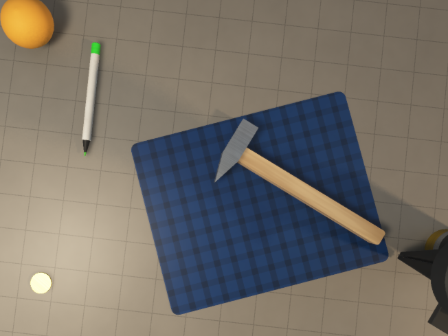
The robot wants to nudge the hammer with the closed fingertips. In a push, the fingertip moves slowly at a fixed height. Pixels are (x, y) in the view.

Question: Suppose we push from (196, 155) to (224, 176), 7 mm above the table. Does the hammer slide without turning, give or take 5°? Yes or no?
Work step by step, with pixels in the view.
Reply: In the view, it goes mostly right.
The center of mass is at (245, 154).
The push's line passes below the center of mass.
Pushing right, below the center of mass, turns it counterclockwise.
Answer: No
